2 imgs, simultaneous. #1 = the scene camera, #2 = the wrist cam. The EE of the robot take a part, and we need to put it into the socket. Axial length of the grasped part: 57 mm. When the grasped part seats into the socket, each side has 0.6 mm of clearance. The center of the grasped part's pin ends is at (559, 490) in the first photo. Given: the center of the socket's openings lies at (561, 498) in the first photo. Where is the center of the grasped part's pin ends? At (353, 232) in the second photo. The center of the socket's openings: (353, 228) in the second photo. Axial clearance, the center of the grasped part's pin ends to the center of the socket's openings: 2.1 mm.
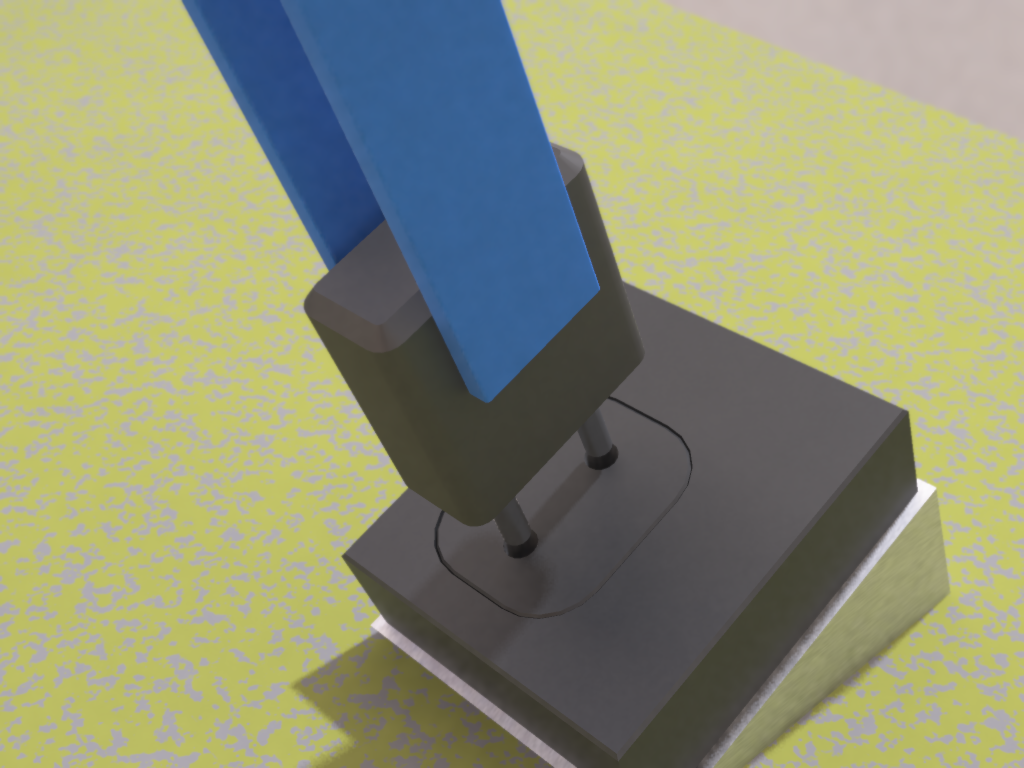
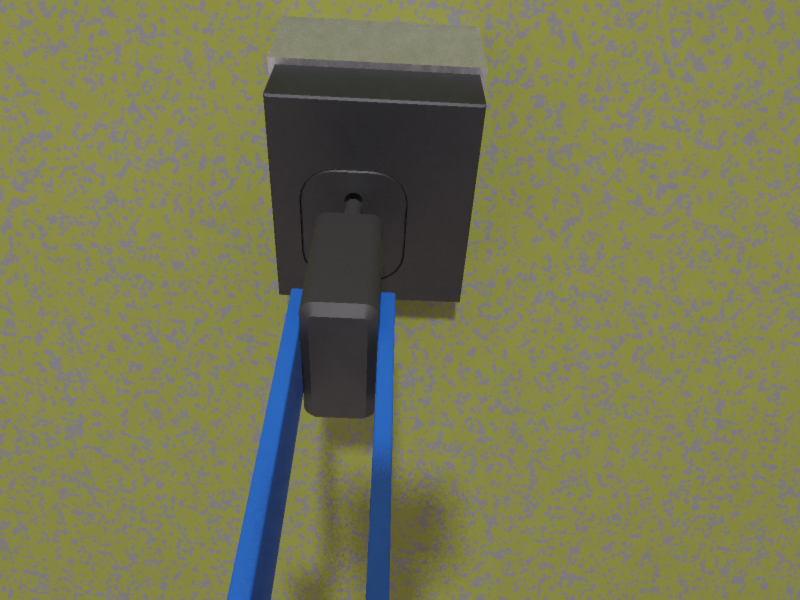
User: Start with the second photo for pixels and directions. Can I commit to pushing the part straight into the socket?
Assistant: Yes. It's lined up and straight, so slide it straight in.
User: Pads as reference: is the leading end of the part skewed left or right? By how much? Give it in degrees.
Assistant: 0°
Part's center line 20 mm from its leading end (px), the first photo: (523, 409)
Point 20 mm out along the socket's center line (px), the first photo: (525, 418)
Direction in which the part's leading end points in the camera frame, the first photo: [0.28, 0.63, 0.72]
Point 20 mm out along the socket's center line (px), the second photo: (349, 268)
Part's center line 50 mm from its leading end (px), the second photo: (340, 348)
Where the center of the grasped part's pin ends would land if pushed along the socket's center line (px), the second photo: (353, 228)
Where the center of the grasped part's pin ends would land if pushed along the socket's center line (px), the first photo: (562, 498)
